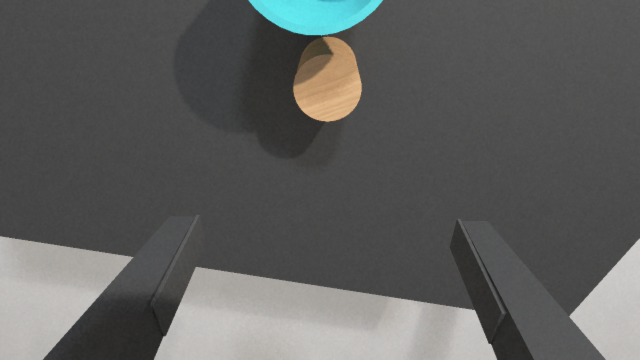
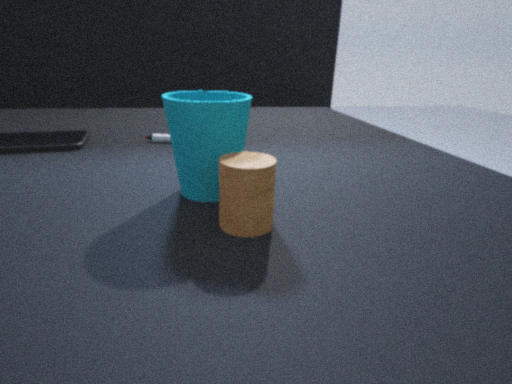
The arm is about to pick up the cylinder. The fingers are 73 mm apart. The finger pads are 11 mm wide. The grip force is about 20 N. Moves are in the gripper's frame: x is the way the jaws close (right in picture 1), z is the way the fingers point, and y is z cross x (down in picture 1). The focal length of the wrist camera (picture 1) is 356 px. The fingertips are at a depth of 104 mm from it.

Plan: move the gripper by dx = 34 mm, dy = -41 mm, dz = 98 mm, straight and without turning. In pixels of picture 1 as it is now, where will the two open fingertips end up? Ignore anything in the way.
(325, 24) and (484, 25)

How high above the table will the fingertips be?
64 mm

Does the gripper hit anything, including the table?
Yes
